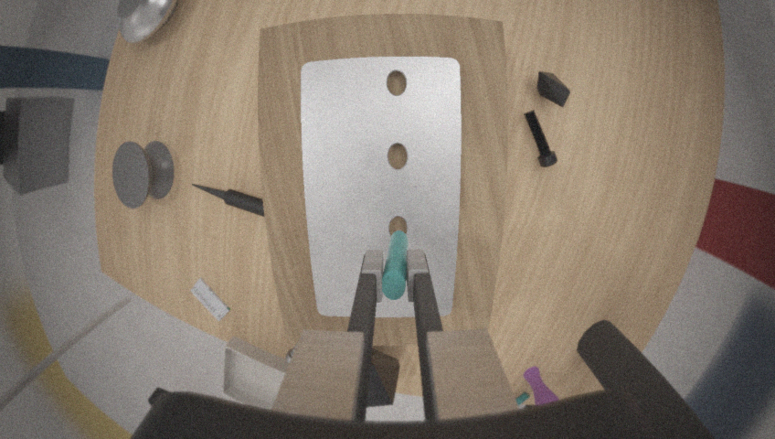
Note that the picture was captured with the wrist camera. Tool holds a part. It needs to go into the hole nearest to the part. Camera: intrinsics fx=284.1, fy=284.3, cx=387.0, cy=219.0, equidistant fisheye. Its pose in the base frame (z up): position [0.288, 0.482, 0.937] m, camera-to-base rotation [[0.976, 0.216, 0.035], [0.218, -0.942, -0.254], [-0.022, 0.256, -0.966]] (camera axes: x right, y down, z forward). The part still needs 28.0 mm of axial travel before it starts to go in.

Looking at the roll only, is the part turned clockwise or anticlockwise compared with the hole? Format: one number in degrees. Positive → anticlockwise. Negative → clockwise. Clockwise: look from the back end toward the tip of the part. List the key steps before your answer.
Across its tip, its midline runs from [390, 242] to [408, 242]
Matched to the hole, that would run from [390, 242] to [408, 242]
So it's rolled about 0°
Answer: 0
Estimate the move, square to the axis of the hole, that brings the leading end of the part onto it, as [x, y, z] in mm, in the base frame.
[-0.1, -0.1, 0.0]
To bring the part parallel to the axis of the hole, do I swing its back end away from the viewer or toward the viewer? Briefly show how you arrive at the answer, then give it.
If it were straight, the part would be seen about 20° from end-on
It's seen about 24° from end-on
Its back end leans 24 - 20 = 4° away from the viewer, so its tip points toward the viewer
Answer: toward
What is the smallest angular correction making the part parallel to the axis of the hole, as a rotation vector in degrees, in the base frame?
[-5, 3, 0]
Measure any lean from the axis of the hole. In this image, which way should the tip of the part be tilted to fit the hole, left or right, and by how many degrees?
Left, 4 degrees
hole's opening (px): [398, 228]
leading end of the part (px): [399, 242]
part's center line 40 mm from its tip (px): [394, 278]
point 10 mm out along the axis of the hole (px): [398, 233]
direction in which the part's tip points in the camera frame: [0.09, -0.33, 0.94]
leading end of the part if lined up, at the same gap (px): [398, 242]
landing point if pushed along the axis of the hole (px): [398, 228]
